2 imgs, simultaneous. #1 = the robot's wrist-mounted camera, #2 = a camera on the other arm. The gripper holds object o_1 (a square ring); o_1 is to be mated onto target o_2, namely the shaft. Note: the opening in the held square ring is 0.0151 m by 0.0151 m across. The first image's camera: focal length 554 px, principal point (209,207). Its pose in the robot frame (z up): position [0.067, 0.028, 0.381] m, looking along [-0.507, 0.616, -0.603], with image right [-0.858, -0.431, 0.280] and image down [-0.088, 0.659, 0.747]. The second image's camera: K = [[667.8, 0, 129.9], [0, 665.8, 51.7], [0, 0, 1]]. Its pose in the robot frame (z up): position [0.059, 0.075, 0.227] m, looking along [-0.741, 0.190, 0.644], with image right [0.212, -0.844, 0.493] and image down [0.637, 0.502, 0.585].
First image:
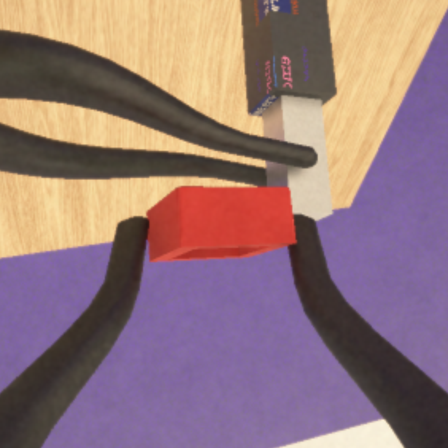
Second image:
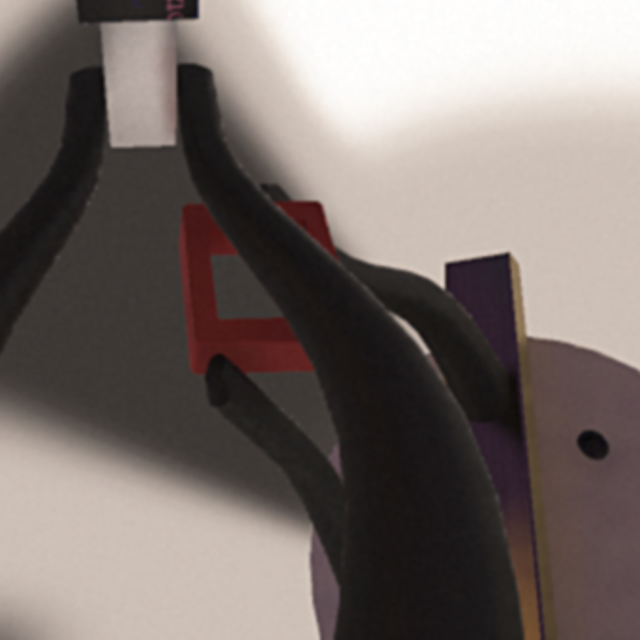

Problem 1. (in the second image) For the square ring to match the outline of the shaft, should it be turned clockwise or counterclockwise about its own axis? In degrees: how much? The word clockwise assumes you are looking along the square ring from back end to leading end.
1° counterclockwise

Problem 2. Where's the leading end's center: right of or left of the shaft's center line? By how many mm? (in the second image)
20 mm right

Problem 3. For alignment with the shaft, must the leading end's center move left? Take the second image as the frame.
yes

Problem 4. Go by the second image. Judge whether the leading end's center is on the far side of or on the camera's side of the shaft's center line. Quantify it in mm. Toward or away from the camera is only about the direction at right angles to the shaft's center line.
25 mm to the camera's side

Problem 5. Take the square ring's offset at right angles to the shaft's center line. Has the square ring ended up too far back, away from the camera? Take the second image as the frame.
No

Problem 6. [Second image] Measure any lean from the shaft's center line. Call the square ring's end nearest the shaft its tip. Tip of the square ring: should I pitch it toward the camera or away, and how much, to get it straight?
Away, 3°

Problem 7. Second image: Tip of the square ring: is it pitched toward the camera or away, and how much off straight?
Toward, 3°

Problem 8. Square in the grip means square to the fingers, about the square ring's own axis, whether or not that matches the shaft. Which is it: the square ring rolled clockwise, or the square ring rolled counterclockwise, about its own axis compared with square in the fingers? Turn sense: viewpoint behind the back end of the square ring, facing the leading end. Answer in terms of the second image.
clockwise
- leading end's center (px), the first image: (214,199)
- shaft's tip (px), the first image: (300,218)
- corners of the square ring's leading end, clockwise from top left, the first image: (145,211), (176,185), (292,186), (243,210)
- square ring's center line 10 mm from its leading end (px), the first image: (218,251)
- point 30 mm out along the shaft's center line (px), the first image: (311,348)
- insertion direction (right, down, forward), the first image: [-0.04, -0.97, 0.24]
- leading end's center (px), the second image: (264,266)
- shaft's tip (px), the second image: (142,122)
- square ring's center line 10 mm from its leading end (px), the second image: (254,297)
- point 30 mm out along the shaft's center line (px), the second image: (146,222)
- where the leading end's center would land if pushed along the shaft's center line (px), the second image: (265,261)
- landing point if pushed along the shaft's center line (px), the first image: (214,193)
